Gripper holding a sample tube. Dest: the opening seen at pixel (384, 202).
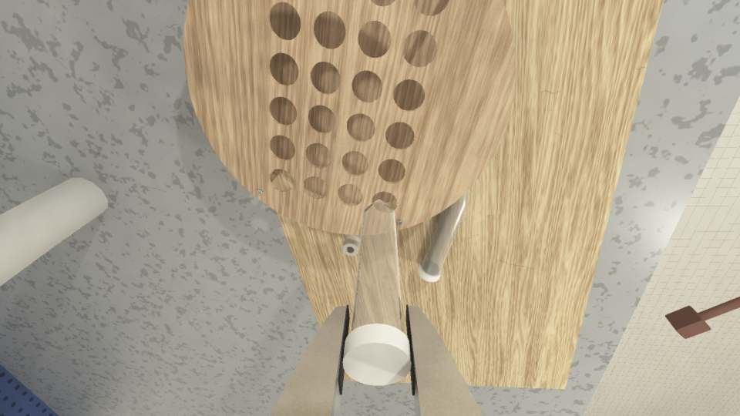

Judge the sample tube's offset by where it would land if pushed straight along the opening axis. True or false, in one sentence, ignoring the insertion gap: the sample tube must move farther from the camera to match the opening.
True, it must move farther from the camera.
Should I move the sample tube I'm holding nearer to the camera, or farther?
I should move it farther.
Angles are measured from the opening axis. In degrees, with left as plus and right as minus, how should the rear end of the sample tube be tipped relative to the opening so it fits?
+5.6°
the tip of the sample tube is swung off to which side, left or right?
left
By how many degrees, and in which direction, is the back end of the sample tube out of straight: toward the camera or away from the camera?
3.2°, toward the camera
